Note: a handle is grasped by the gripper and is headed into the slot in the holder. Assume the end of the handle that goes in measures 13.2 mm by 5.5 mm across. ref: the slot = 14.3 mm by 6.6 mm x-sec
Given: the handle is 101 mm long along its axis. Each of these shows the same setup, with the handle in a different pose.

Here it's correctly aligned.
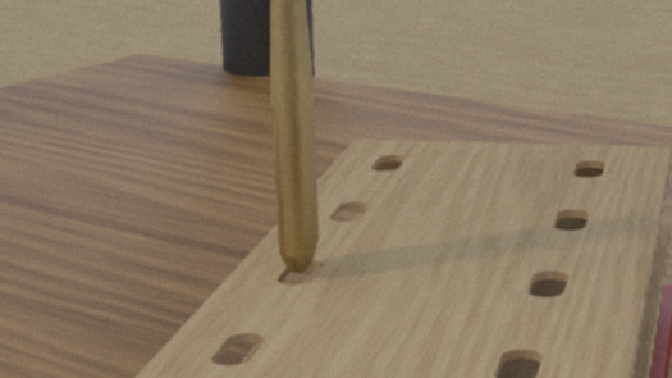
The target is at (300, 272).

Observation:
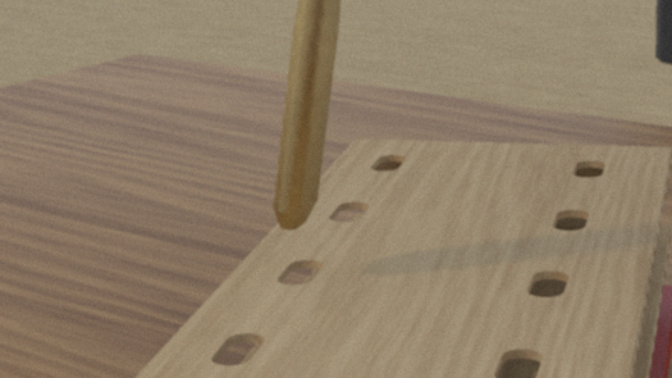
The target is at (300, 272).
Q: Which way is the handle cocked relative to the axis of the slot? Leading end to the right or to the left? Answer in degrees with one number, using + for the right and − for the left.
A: -9
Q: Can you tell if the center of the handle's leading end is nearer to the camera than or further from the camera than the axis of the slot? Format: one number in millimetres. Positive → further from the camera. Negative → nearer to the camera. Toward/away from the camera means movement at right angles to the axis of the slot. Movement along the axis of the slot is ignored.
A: -3.3
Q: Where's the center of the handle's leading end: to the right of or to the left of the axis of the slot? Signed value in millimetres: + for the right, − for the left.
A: -1.0
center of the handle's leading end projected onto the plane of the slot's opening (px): (295, 278)
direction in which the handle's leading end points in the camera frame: [-0.12, 0.95, 0.28]

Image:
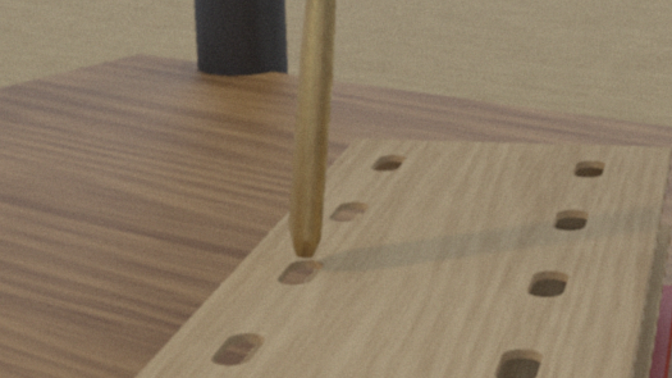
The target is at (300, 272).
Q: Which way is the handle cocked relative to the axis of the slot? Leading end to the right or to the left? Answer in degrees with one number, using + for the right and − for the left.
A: -6
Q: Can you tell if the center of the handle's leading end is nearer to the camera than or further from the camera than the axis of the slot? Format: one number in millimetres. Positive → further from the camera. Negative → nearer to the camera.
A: 2.2
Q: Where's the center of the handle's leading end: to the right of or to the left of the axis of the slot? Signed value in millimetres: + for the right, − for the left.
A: 0.7
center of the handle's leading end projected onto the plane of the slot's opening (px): (303, 268)
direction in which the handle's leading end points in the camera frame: [-0.07, 0.98, 0.20]

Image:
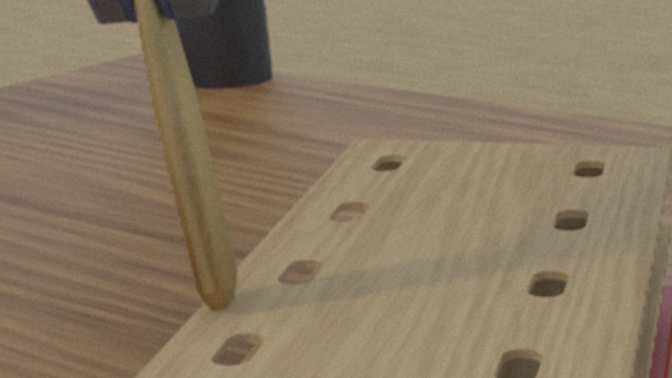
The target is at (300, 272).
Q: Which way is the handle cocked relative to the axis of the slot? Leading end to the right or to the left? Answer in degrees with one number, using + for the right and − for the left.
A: 10
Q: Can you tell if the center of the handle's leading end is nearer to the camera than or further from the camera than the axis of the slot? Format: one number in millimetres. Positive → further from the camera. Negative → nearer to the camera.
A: -15.8
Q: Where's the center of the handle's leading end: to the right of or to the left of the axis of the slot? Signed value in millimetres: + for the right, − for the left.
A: -14.5
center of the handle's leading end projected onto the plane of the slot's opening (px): (222, 305)
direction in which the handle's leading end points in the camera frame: [0.21, 0.96, 0.20]

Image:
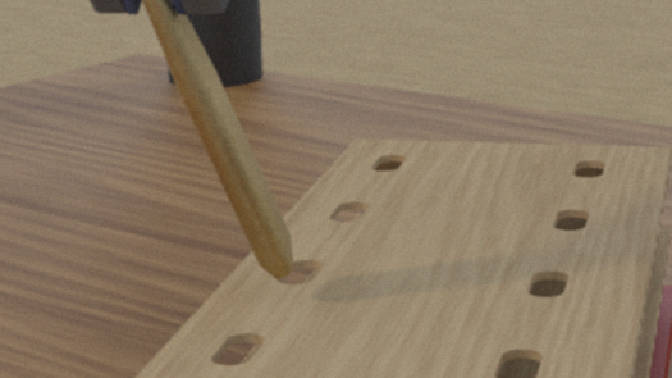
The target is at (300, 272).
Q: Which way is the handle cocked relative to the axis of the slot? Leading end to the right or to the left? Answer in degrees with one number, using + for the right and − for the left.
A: 20
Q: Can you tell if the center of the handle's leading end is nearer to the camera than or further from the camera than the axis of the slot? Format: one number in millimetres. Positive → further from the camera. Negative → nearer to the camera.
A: -13.4
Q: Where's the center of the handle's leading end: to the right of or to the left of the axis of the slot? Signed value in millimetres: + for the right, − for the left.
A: -3.0
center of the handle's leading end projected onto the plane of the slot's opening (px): (285, 297)
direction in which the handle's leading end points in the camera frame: [0.38, 0.86, 0.34]

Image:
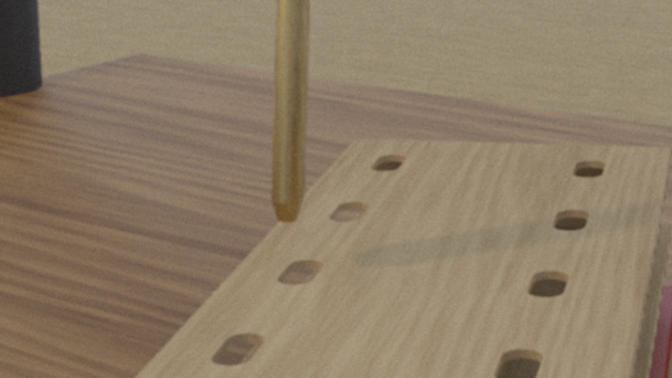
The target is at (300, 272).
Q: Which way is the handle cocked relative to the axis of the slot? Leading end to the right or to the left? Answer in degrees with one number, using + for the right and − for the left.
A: -4
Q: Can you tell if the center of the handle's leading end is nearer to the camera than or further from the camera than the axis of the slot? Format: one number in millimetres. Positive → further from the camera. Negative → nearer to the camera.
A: 1.2
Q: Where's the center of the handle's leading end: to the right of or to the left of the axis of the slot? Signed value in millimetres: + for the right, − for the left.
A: -2.0
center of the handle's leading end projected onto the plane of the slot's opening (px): (290, 270)
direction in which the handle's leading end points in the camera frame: [-0.03, 0.99, 0.13]
